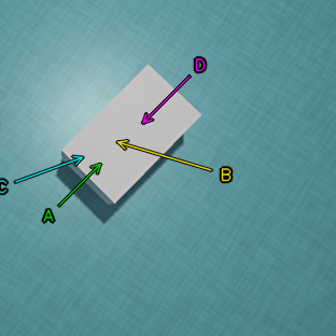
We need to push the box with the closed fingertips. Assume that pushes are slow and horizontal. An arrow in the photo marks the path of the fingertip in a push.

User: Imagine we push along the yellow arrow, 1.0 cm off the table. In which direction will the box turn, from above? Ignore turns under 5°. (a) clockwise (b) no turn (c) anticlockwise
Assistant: b
